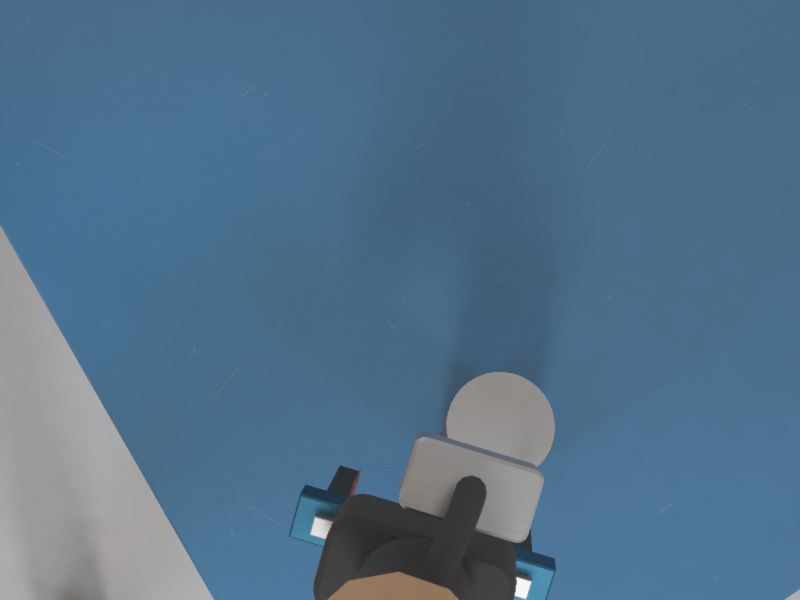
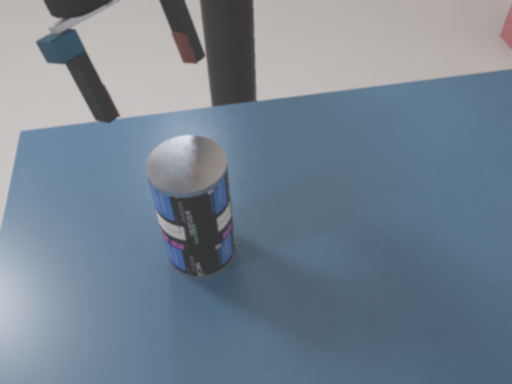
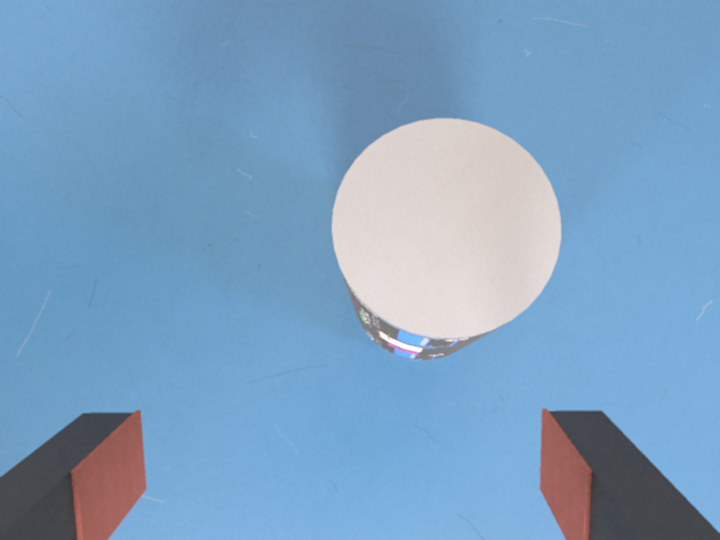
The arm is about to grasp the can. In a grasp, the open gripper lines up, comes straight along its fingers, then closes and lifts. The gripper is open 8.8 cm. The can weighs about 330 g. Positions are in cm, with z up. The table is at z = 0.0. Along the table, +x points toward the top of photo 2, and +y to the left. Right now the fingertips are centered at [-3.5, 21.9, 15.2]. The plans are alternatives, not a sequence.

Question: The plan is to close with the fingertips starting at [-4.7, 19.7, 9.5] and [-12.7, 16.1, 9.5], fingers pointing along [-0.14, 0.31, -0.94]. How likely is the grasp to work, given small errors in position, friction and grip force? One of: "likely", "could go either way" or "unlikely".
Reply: likely

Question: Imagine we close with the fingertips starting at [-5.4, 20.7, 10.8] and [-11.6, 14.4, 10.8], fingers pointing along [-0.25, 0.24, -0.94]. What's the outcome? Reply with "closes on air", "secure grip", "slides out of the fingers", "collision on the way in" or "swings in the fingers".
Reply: secure grip

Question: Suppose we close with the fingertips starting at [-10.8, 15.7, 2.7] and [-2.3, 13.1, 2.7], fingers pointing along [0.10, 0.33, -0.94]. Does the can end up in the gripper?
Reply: No.

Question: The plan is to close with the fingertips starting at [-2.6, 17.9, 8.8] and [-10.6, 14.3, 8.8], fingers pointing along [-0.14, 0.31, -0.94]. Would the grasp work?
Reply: No

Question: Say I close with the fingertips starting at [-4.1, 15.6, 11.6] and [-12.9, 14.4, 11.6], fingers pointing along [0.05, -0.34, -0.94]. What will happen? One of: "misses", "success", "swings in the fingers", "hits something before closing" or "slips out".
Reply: slips out

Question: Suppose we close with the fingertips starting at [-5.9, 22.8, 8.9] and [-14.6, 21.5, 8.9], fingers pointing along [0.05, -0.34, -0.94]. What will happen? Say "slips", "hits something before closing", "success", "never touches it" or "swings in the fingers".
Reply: slips

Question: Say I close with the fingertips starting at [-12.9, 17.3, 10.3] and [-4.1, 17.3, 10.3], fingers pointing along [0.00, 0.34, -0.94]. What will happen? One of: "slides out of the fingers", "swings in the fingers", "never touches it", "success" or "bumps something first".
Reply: success

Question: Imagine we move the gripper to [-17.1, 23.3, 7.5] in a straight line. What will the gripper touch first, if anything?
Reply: The can

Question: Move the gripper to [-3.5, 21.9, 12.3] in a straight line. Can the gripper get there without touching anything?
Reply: Yes.
